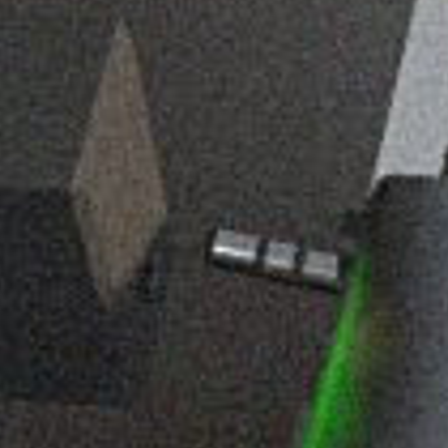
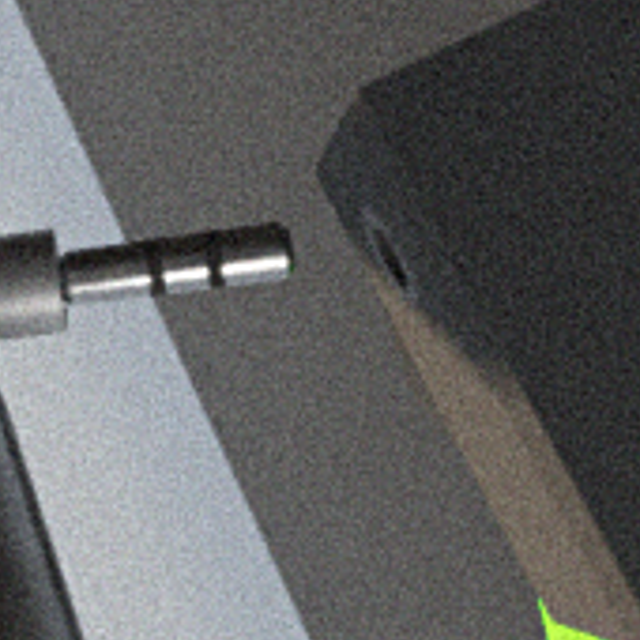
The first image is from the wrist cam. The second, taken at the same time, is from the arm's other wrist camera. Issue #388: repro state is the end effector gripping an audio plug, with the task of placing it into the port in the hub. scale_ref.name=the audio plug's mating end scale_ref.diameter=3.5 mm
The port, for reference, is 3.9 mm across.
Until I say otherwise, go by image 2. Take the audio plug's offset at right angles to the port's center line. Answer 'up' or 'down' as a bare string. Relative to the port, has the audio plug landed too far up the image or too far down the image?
up
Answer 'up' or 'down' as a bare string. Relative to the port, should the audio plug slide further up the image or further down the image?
down
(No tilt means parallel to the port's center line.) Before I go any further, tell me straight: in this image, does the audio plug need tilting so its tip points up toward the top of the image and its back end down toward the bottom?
Yes
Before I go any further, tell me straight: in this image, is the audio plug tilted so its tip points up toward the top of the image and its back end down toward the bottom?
No
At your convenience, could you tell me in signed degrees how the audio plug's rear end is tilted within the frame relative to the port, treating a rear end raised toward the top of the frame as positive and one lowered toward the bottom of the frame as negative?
+17°
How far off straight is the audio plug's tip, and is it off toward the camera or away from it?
2°, toward the camera
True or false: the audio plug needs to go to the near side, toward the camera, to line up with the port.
True
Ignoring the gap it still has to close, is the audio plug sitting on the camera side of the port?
No
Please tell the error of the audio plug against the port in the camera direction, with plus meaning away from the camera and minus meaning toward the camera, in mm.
+6.6 mm
